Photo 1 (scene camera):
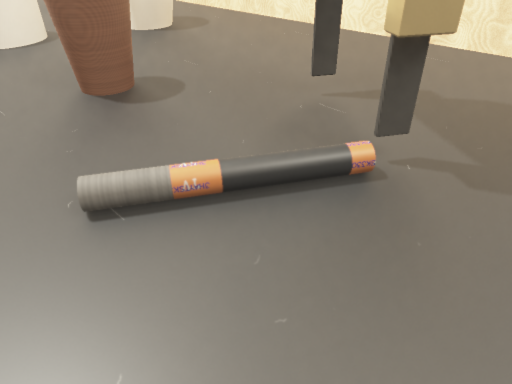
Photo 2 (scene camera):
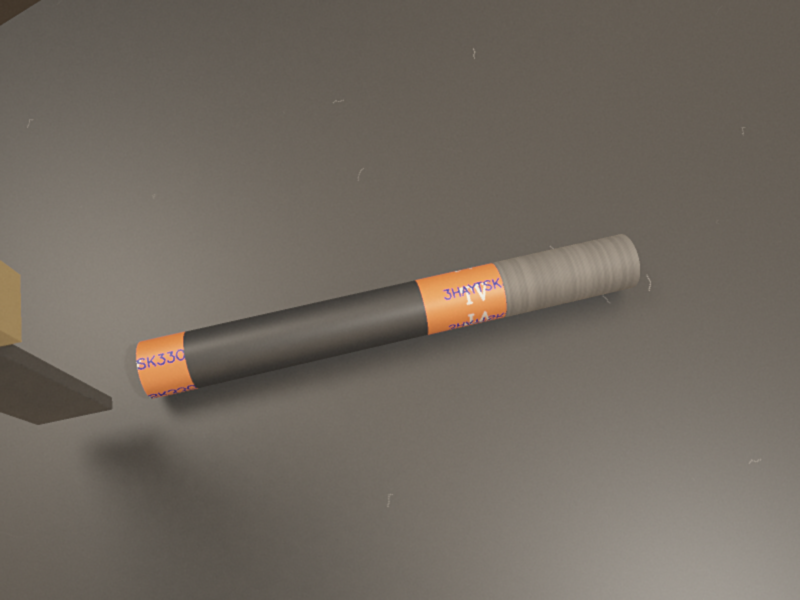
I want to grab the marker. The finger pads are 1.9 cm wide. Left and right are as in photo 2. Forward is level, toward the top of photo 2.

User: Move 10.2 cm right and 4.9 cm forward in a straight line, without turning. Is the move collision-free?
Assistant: No.
